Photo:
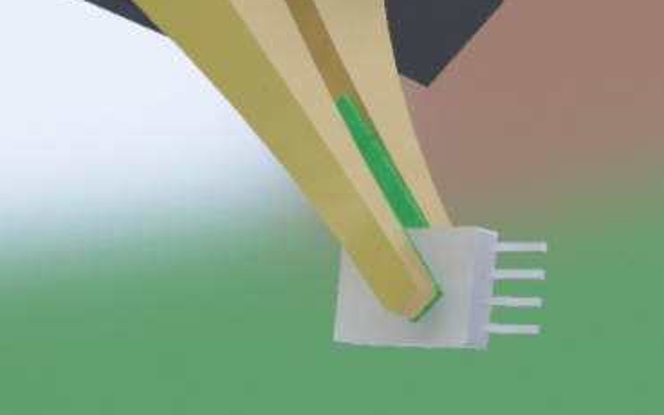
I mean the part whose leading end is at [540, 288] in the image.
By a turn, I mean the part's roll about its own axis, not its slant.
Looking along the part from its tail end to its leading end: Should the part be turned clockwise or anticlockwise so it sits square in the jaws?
Anticlockwise
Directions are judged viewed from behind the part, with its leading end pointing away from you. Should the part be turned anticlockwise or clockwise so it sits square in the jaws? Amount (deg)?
Anticlockwise, 5 degrees
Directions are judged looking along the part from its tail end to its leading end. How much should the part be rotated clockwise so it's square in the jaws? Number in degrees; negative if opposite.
-5
